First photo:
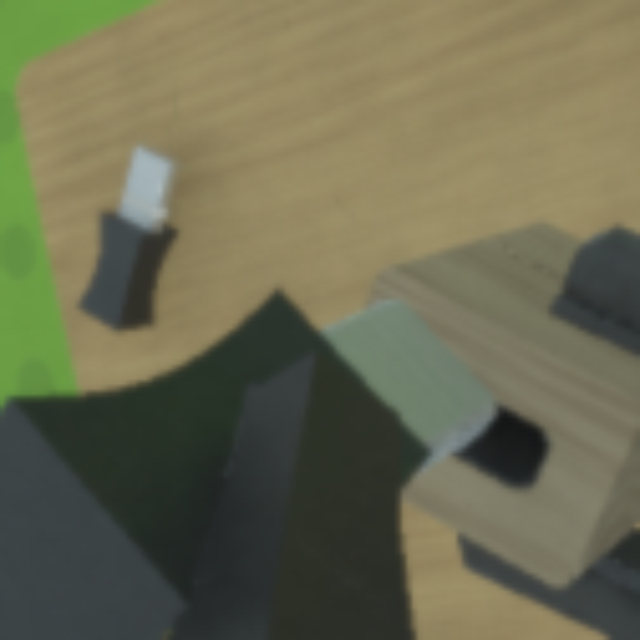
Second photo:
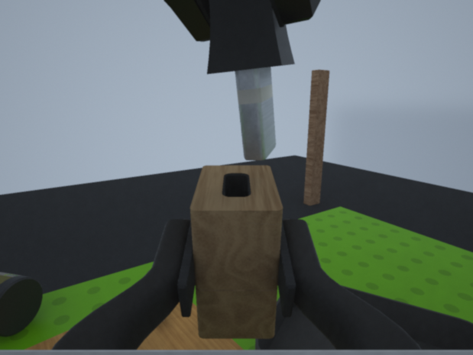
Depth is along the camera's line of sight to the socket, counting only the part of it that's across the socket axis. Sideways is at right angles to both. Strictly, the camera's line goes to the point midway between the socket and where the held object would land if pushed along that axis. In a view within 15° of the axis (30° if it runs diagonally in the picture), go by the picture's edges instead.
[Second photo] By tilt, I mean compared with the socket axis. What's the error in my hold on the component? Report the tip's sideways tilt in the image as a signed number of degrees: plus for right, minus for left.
6.4°
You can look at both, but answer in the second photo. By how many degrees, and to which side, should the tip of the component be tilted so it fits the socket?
6.4° to the left
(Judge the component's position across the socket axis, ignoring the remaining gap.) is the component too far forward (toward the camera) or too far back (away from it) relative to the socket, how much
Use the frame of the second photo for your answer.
too far back, 3 mm
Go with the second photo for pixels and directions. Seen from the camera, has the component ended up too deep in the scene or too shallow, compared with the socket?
Too deep
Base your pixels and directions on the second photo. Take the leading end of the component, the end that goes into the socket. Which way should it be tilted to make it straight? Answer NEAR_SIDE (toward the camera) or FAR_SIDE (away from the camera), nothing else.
FAR_SIDE
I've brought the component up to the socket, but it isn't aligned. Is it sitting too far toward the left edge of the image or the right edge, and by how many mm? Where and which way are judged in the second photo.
The right edge, 6 mm
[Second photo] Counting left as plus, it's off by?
-6 mm
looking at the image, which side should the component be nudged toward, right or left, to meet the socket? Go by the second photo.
left
